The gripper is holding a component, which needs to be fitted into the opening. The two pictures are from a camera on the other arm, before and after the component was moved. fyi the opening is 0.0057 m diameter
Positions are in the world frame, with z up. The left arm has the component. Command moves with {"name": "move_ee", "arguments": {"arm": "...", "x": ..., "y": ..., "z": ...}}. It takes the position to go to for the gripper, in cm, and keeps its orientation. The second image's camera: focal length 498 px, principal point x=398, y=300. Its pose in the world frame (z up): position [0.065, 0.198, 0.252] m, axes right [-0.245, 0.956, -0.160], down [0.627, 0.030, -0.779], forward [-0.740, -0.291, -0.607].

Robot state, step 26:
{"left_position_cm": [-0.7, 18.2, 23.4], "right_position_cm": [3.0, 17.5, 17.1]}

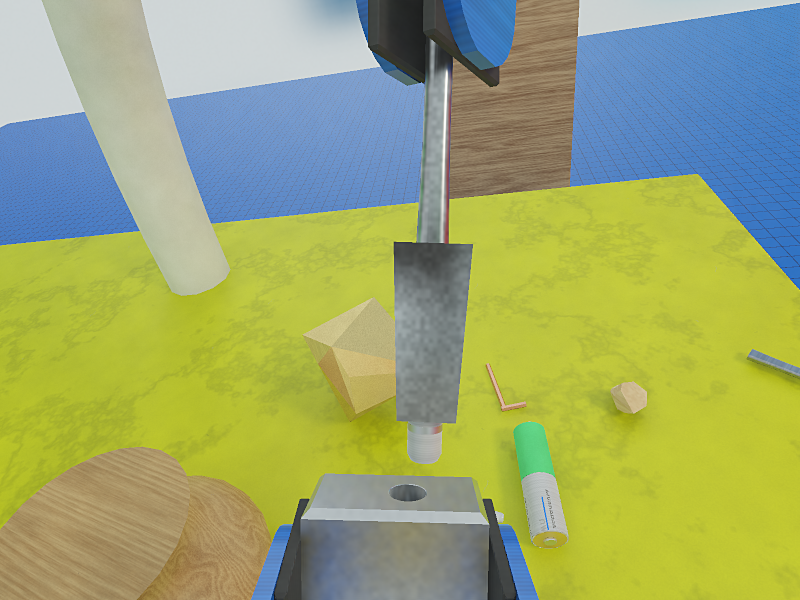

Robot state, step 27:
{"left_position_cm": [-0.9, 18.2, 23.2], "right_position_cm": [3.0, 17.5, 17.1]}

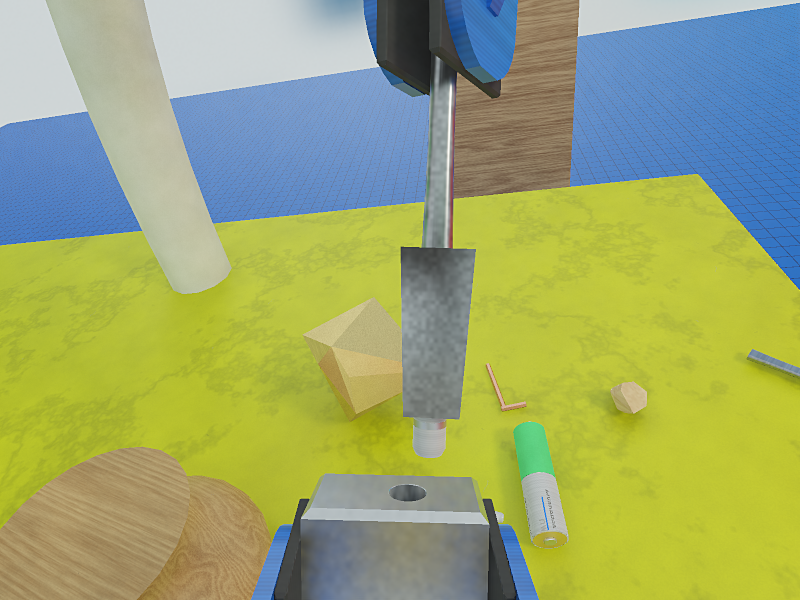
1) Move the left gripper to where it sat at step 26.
{"name": "move_ee", "arguments": {"arm": "left", "x": -0.7, "y": 18.2, "z": 23.4}}
